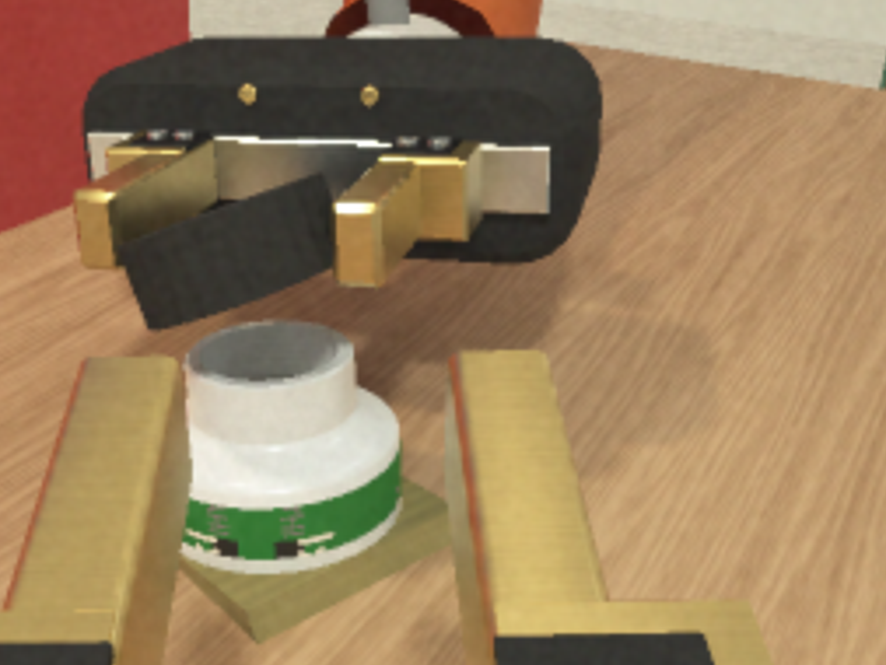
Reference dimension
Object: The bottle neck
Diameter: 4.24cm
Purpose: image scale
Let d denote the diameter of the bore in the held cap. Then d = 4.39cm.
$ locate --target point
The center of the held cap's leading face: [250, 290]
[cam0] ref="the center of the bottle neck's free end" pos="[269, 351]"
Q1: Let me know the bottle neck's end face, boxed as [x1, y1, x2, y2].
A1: [187, 320, 350, 386]
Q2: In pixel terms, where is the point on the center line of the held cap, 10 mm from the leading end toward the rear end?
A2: [235, 249]
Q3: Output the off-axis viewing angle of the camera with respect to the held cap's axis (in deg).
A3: 85
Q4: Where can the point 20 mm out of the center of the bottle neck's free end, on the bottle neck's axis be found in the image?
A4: [263, 275]
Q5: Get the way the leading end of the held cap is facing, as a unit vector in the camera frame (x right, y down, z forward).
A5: [0.34, 0.93, 0.13]
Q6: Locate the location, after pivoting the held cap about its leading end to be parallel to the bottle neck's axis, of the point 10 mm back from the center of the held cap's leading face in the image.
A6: [247, 249]
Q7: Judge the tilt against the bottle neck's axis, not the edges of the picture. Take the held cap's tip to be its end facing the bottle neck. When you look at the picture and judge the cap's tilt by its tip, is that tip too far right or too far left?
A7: The tip is too far right.
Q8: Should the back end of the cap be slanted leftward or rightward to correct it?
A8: It should be slanted rightward.
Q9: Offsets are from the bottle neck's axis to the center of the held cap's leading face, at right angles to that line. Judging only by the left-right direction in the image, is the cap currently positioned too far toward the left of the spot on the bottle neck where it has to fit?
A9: Yes
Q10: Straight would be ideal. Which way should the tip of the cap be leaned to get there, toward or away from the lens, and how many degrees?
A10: Away from the lens, 15°
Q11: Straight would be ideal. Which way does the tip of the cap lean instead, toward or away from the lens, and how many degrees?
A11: Toward the lens, 15°
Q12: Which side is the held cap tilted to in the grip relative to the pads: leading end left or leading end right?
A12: right
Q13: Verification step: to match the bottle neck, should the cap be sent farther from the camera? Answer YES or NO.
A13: YES
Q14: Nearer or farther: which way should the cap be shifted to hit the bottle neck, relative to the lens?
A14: Farther
